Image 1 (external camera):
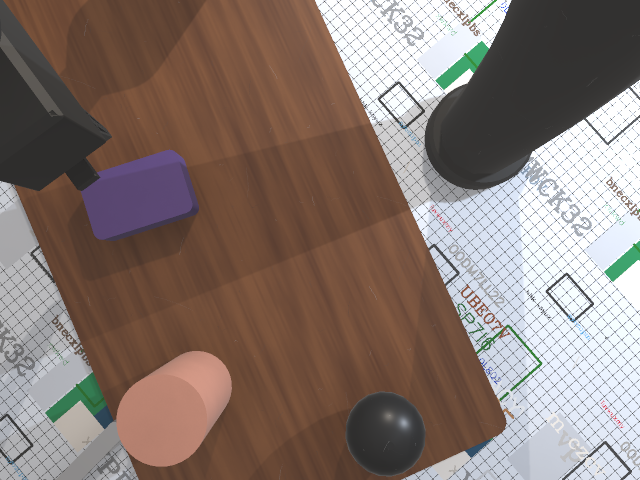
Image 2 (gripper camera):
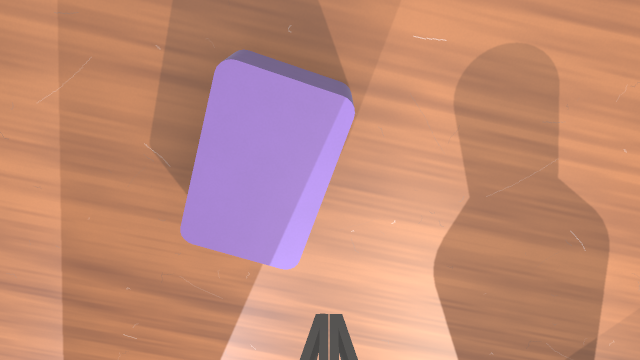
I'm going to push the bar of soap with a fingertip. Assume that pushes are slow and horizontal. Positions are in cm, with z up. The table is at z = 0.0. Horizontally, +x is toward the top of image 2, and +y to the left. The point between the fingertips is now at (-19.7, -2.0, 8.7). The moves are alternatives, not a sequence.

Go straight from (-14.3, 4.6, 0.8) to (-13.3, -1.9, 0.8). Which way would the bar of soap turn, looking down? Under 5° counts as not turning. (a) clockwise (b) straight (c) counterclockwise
a

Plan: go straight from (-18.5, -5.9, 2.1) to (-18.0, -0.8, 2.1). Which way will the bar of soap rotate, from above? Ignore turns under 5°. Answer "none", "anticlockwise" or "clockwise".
none

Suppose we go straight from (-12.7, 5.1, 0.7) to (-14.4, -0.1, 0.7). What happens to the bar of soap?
It slides, and turns clockwise by about 30° (seen from above).

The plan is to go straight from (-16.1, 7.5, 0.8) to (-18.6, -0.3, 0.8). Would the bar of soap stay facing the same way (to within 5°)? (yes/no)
no

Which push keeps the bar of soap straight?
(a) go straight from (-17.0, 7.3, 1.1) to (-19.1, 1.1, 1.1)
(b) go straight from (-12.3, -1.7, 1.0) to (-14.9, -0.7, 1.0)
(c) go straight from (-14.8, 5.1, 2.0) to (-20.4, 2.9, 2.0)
(b)

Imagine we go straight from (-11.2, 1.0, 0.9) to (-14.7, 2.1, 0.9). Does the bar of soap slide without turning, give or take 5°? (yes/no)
no

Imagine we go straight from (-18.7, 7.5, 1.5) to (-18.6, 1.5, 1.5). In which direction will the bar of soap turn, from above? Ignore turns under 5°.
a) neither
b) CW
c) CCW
c

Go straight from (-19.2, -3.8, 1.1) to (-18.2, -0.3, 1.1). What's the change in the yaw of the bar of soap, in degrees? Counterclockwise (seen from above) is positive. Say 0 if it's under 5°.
0

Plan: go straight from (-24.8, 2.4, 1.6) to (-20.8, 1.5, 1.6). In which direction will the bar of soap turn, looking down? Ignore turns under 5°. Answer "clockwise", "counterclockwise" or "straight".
straight

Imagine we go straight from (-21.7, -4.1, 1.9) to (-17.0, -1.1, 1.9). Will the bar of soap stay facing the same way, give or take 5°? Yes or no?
No

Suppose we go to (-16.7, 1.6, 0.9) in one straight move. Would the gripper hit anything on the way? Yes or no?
Yes
